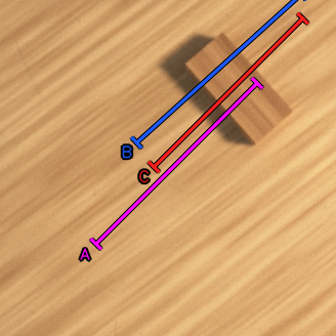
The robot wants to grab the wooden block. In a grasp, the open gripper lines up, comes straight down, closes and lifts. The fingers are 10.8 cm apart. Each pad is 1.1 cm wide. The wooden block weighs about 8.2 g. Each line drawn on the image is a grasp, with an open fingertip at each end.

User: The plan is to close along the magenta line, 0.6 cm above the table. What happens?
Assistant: A finger hits the wooden block on the way in.
